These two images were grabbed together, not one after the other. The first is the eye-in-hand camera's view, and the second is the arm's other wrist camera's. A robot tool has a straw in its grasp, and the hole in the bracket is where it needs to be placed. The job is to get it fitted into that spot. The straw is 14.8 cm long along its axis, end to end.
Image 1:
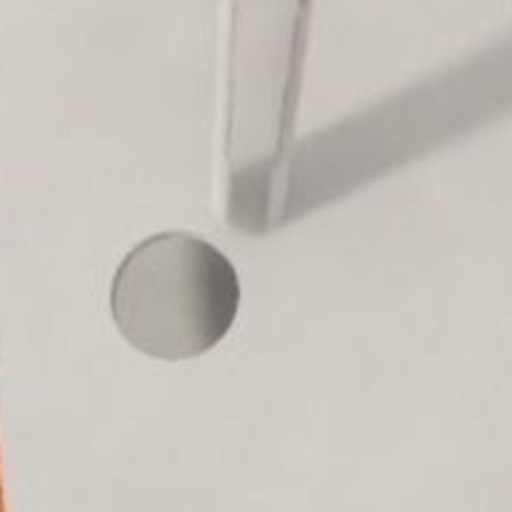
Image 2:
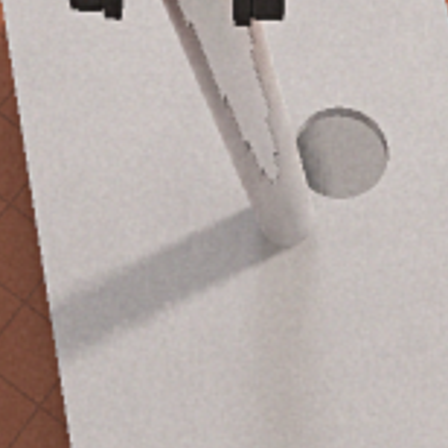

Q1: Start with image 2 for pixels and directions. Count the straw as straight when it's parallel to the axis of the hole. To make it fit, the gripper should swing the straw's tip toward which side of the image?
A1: Left
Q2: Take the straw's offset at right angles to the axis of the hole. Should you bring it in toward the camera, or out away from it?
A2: Out away from it
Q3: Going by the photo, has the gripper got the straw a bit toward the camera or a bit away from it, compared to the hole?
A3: A bit toward the camera, 12.9 mm.
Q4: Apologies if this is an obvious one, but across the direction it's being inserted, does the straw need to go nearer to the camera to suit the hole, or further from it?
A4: further
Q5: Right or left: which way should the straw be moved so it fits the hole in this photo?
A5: right
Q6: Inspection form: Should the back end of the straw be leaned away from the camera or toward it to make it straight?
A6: The back end should be leaned 6° away from the camera.
